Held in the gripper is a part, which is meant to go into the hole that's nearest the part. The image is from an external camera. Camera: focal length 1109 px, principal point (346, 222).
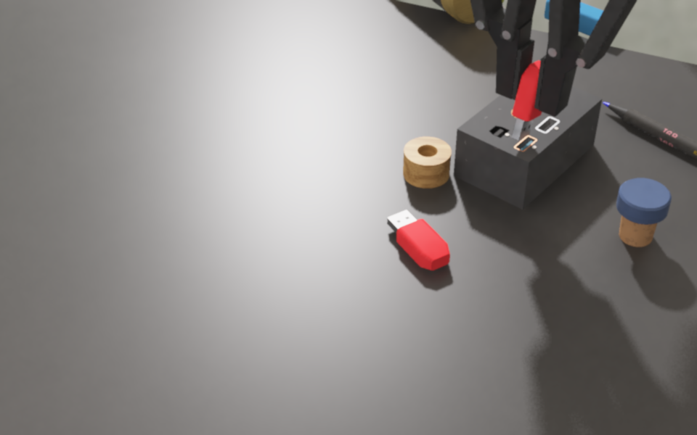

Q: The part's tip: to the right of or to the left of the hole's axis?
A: Left
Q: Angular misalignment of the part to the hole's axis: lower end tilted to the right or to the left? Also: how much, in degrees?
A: 7 deg left
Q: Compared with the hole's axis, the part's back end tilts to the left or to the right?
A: Right
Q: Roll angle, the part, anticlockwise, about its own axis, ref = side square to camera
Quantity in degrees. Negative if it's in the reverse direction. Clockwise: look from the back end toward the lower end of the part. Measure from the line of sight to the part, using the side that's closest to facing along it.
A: -23
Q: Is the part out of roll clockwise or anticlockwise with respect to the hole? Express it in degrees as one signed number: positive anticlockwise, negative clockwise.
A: 2
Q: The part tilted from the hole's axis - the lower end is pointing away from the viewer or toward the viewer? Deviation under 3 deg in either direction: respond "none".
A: Toward
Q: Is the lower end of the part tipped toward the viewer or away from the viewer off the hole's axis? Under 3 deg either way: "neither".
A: Toward
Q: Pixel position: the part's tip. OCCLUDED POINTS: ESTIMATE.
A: (520, 136)
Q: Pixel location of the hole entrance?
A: (525, 143)
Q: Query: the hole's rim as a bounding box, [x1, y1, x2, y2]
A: [514, 136, 536, 151]
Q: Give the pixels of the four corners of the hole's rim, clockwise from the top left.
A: (514, 147), (528, 136), (536, 139), (523, 151)
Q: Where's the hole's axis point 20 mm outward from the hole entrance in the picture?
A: (529, 111)
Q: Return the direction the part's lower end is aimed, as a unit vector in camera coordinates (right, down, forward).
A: [-0.17, 0.86, 0.49]
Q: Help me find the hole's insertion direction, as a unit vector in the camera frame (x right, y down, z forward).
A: [0.00, 0.75, 0.66]
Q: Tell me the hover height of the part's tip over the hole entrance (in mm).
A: 4.5
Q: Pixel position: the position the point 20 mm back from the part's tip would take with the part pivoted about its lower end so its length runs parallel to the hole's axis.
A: (524, 104)
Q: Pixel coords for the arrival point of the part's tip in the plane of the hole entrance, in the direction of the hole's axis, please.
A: (519, 143)
